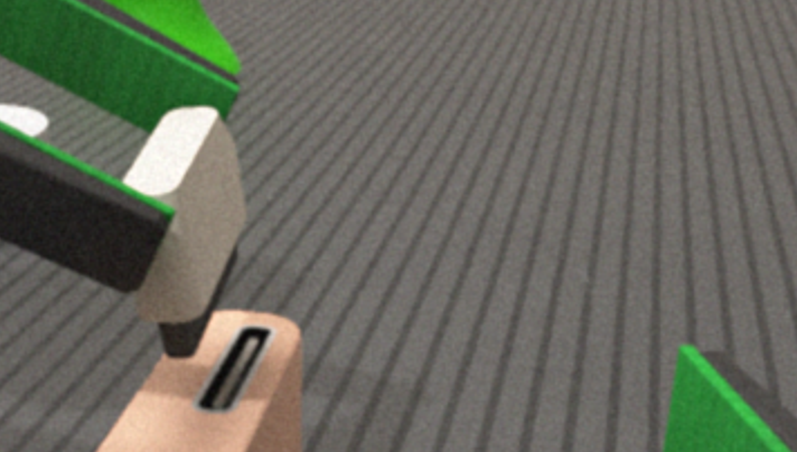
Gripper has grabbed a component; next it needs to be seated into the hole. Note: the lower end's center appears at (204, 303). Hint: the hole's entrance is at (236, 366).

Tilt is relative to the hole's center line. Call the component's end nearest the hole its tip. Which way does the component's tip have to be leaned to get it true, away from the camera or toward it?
Toward
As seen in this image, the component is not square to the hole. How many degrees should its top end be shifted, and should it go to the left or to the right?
7 degrees, to the right
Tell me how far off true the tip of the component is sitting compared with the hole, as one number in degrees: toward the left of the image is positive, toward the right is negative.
-7°
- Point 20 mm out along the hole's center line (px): (231, 249)
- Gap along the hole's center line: 11.3 mm
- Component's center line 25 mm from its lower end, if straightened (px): (195, 145)
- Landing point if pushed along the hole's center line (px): (207, 367)
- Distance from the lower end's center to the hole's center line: 4.6 mm
